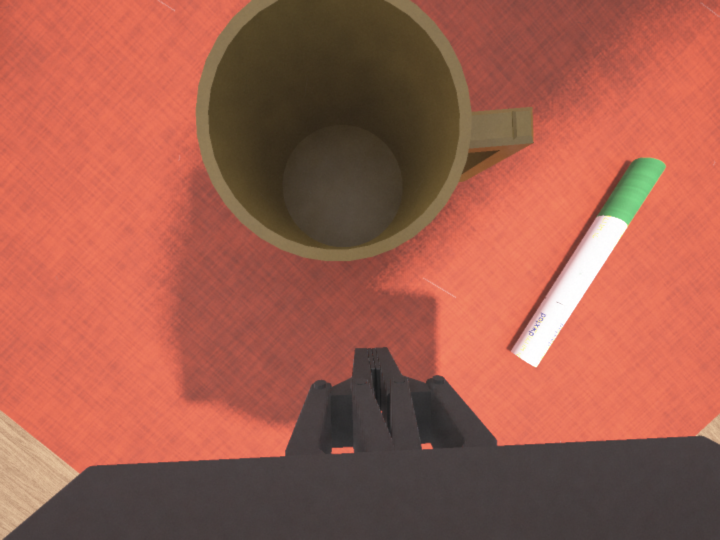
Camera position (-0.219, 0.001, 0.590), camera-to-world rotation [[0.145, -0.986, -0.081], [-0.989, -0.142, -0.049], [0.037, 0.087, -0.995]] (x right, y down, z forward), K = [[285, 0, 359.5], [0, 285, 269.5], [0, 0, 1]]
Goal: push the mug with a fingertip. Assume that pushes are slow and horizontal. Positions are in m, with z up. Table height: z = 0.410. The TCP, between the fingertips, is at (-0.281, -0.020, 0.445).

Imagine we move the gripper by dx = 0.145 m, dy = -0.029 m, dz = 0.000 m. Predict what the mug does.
It slides, and turns counterclockwise by about 55° (seen from above).

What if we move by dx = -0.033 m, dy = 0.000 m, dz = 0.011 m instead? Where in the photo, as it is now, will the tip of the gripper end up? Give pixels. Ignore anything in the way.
(363, 439)

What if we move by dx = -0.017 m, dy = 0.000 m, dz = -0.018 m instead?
(364, 381)

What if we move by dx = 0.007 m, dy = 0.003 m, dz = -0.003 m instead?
(367, 351)
